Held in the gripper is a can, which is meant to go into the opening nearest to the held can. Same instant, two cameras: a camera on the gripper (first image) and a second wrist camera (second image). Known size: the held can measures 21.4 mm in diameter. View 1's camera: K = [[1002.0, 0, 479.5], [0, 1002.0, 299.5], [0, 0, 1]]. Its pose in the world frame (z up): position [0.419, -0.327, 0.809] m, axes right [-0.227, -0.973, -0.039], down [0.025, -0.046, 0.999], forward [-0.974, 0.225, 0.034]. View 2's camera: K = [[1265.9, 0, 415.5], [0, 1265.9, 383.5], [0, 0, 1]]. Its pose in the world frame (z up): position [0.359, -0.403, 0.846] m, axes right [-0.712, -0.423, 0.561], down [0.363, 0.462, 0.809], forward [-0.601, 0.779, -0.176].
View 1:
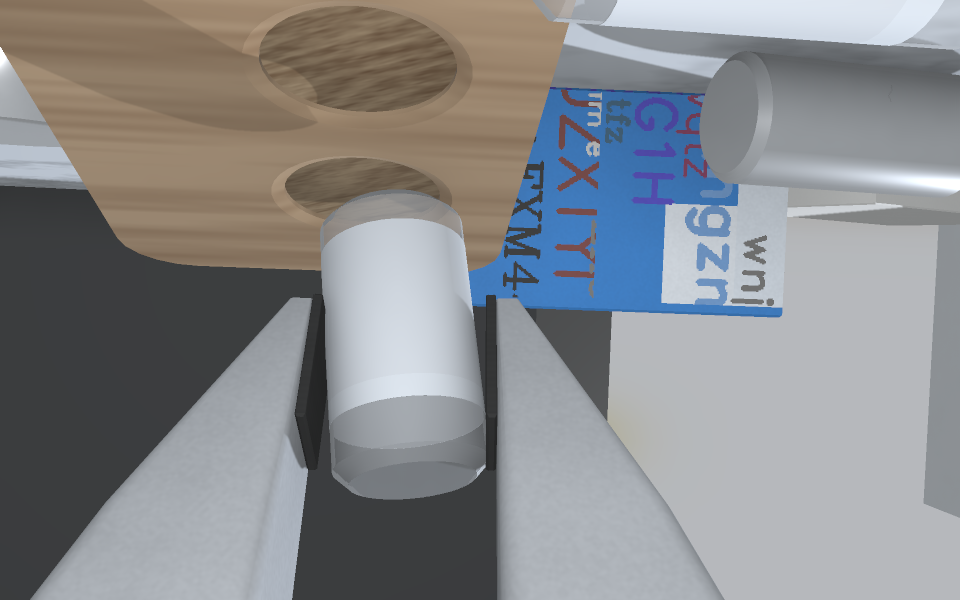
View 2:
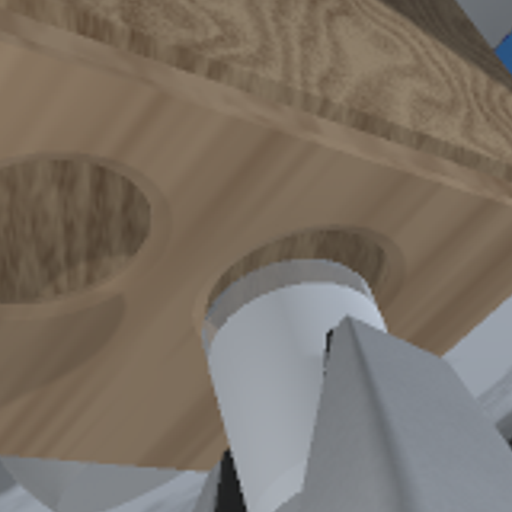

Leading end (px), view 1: [390, 220]
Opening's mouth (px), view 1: [362, 198]
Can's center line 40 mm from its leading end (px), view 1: [412, 476]
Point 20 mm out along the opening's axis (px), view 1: [357, 315]
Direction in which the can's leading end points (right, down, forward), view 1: [-0.11, -0.89, 0.43]
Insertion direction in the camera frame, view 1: [0.00, -0.94, 0.34]
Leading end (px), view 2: [285, 311]
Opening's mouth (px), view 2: [301, 296]
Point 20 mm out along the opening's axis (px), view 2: [345, 423]
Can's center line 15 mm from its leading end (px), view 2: [315, 403]
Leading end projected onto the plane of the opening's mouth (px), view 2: [269, 263]
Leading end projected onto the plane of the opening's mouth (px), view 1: [392, 175]
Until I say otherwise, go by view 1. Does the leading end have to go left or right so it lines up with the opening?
Left
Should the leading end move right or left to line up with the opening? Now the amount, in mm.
Left, 4.5 mm
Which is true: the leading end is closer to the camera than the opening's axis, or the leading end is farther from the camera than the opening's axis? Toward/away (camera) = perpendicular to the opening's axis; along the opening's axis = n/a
Closer
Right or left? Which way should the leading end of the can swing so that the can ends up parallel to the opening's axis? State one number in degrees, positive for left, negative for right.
-6
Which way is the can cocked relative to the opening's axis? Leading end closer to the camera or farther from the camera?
Farther
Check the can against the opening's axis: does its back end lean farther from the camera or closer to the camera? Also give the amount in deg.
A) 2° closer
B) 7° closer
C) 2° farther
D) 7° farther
B
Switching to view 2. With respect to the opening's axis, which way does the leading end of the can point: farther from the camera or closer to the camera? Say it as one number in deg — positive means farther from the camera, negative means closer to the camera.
9
